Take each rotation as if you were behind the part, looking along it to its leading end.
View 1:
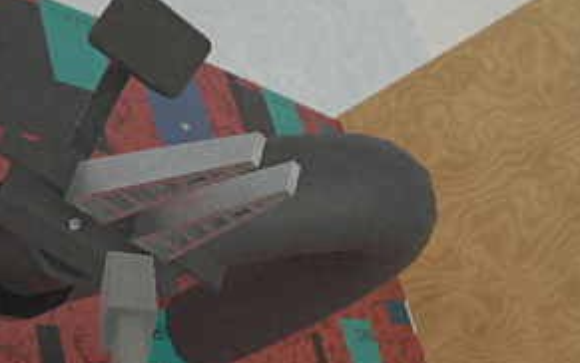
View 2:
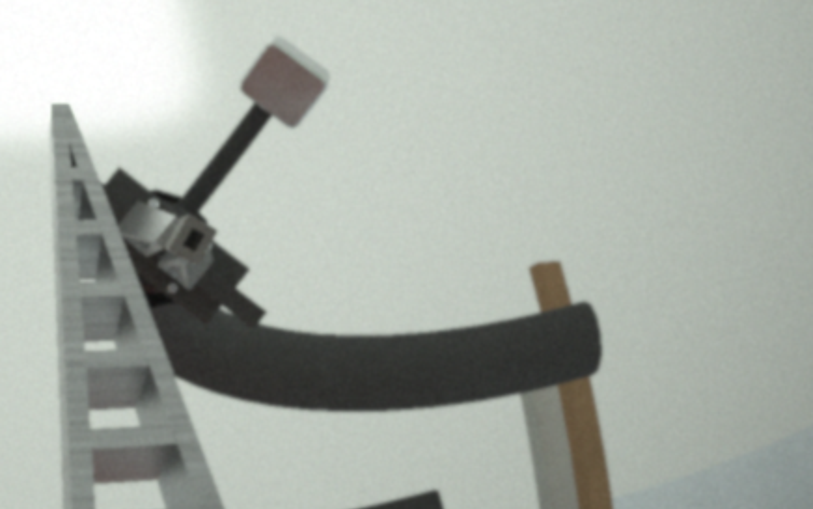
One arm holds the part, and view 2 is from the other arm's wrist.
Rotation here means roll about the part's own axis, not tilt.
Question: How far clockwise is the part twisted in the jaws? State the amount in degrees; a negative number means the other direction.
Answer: 9

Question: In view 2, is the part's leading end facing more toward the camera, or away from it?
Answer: Toward
